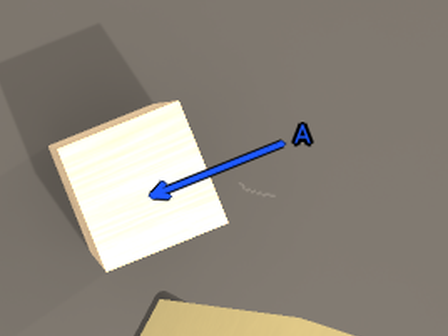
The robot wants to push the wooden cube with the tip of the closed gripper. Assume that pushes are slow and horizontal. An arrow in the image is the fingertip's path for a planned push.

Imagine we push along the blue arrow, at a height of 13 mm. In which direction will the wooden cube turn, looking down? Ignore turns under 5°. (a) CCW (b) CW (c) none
b
